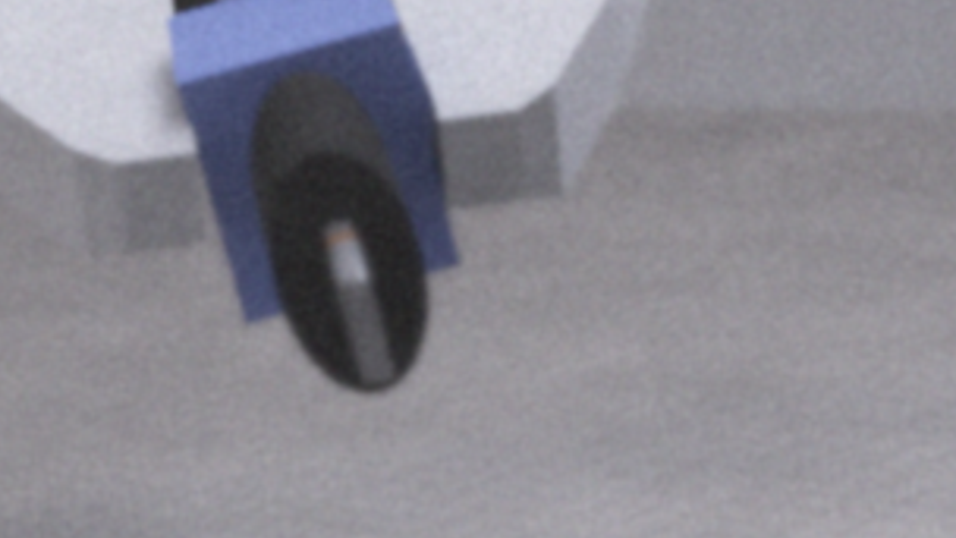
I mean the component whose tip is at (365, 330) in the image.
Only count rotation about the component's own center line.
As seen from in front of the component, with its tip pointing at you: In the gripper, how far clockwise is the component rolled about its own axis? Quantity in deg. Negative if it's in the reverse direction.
-8

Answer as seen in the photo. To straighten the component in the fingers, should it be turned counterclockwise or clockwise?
clockwise

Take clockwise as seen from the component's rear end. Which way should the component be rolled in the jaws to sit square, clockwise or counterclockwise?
counterclockwise
